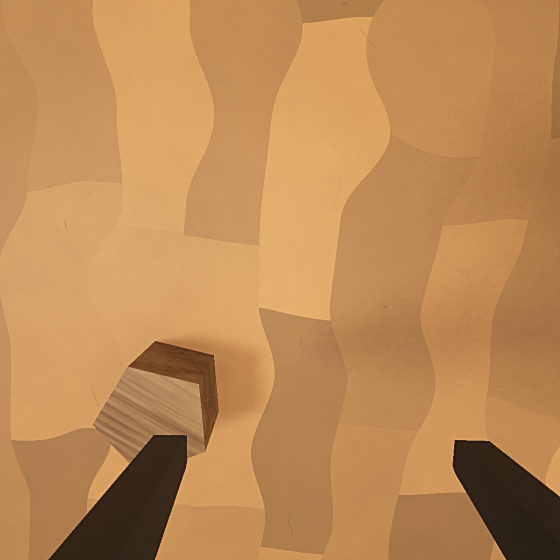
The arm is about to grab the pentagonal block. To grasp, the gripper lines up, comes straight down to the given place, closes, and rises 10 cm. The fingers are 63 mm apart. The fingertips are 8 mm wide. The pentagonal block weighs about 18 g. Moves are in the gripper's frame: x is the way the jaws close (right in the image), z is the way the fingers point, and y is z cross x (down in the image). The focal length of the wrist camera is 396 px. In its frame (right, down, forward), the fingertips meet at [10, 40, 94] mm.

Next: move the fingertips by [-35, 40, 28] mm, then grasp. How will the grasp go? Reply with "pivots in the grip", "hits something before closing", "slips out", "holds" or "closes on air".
closes on air
